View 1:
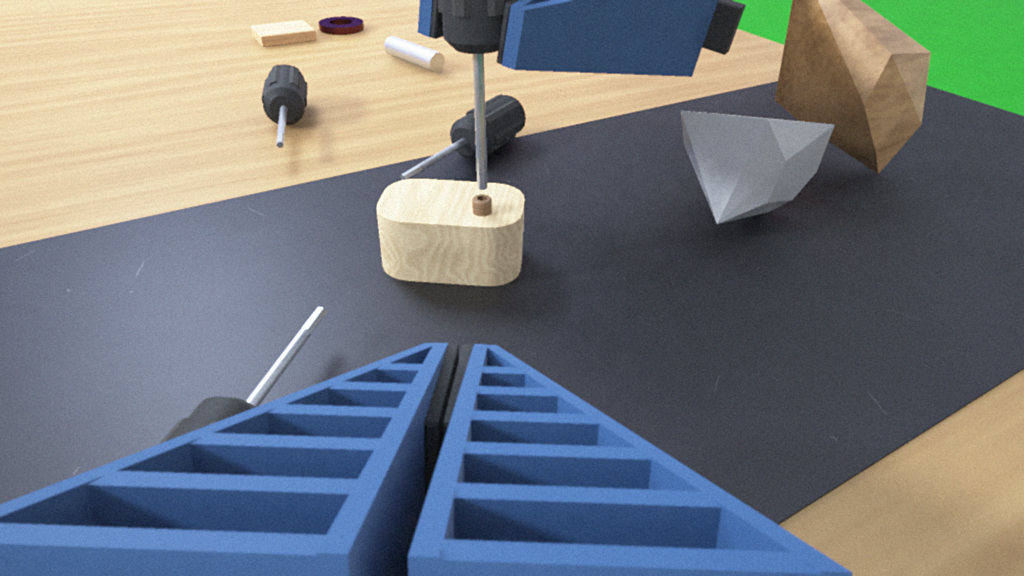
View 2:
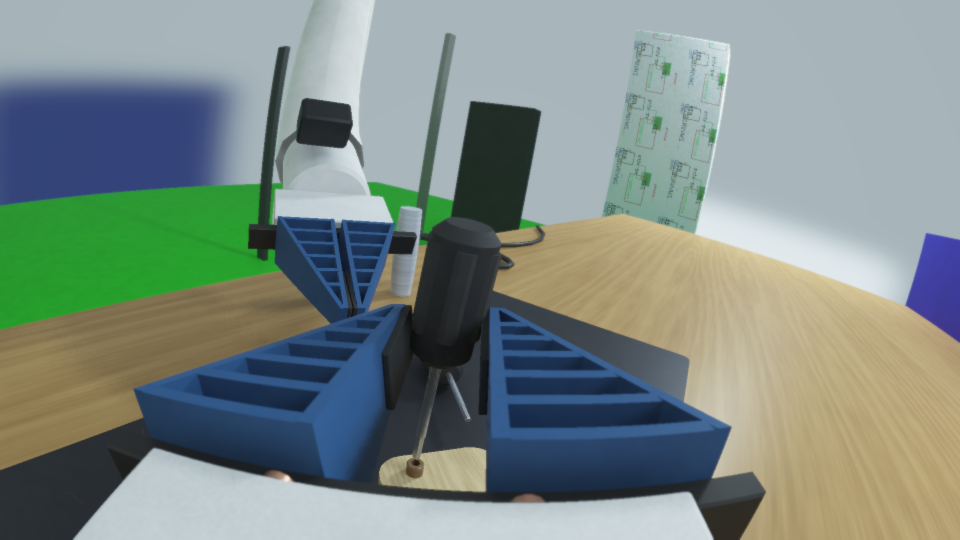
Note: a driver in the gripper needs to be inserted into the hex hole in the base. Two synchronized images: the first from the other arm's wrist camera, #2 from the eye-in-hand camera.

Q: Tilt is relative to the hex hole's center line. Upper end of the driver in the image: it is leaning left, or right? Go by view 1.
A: left

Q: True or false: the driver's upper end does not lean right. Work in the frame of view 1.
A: true

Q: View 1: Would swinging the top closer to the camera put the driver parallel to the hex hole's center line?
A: Yes

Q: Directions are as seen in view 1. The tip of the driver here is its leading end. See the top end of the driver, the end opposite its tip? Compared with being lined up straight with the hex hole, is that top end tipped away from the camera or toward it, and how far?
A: Away from the camera, 4 degrees.
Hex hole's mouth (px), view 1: [482, 198]
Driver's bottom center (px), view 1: [482, 188]
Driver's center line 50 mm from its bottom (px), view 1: [476, 15]
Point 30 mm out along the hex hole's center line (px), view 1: [481, 104]
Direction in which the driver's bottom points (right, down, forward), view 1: [0.01, 0.85, 0.53]
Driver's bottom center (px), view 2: [416, 456]
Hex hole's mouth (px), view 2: [415, 462]
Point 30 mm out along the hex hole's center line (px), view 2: [424, 392]
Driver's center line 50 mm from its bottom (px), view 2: [444, 331]
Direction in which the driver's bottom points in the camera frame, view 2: [-0.23, 0.92, 0.32]
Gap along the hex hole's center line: 3.3 mm
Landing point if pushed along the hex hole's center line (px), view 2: [415, 463]
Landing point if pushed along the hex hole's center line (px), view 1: [482, 198]
